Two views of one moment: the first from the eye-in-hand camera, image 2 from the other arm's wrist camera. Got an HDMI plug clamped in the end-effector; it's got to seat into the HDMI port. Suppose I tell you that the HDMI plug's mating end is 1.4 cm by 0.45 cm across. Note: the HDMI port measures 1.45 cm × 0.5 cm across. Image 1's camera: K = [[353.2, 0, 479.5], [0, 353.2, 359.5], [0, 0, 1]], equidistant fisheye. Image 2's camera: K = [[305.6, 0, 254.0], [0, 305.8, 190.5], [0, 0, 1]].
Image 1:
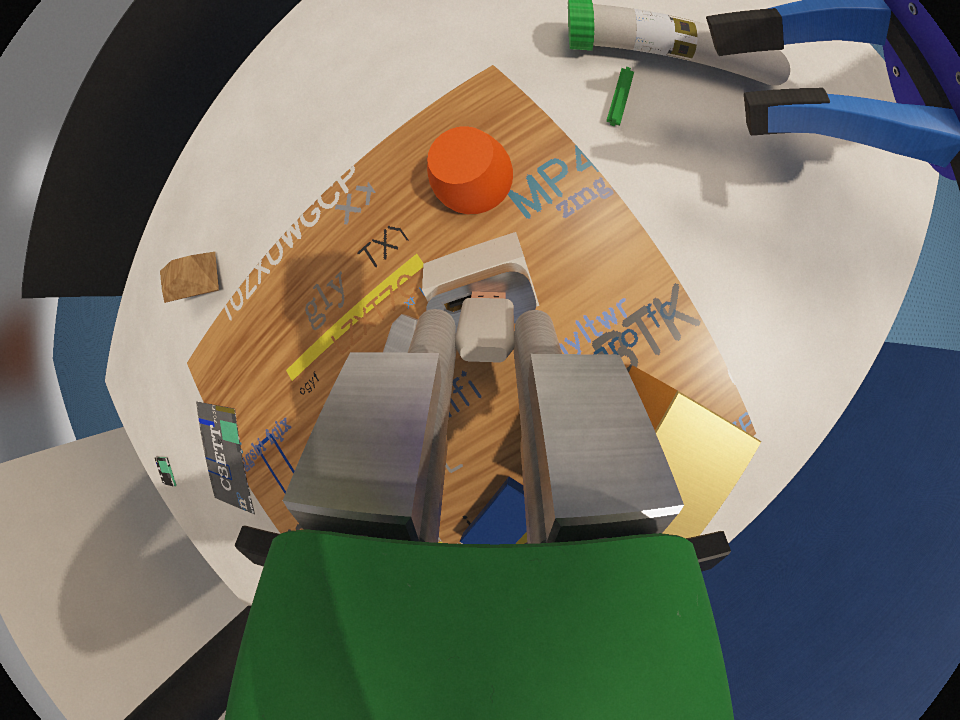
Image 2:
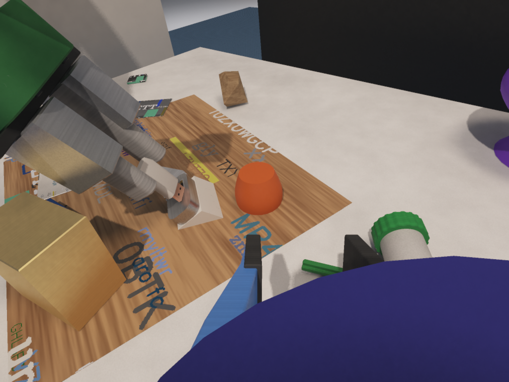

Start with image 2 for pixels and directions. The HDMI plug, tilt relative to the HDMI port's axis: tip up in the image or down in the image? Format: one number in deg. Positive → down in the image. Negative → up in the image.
1
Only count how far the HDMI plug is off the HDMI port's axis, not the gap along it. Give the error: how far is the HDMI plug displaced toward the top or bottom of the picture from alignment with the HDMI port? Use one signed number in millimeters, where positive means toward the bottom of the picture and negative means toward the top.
+5.8 mm
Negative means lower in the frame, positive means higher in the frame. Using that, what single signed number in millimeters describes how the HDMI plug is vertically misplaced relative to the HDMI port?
-5.8 mm
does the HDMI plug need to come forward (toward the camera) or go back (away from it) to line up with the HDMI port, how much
back, 10.8 mm
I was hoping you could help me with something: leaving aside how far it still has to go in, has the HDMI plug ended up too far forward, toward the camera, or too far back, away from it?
forward
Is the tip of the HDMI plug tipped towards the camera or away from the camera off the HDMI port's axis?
towards
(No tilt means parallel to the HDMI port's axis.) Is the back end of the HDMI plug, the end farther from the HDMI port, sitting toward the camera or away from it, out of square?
Away from it
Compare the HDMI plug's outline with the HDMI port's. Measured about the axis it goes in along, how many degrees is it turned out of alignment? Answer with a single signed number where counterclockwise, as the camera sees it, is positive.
-20 degrees
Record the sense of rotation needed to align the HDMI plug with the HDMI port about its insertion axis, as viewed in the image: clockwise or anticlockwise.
anticlockwise
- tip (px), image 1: (488, 296)
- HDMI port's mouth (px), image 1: (461, 303)
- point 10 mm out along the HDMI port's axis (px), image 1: (460, 314)
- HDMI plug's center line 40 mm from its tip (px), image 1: (483, 352)
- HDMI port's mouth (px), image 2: (181, 186)
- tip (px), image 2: (181, 195)
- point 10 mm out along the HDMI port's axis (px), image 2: (172, 179)
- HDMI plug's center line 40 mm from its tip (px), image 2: (141, 166)
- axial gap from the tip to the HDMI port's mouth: 0.5 mm
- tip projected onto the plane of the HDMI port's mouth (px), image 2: (181, 195)
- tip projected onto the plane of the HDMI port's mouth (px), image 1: (488, 295)
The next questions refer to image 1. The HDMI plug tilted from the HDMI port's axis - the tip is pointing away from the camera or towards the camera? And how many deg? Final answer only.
towards, 1°
